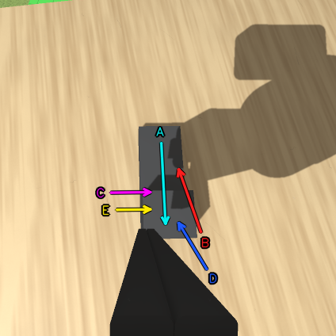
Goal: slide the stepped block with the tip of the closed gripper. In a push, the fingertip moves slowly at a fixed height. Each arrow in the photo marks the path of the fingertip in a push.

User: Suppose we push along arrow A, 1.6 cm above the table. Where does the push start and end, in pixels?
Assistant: From (161, 142) to (165, 223)

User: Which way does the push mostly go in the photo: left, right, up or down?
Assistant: down

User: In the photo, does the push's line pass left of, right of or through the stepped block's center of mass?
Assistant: Through it

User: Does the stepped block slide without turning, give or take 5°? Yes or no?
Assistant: Yes
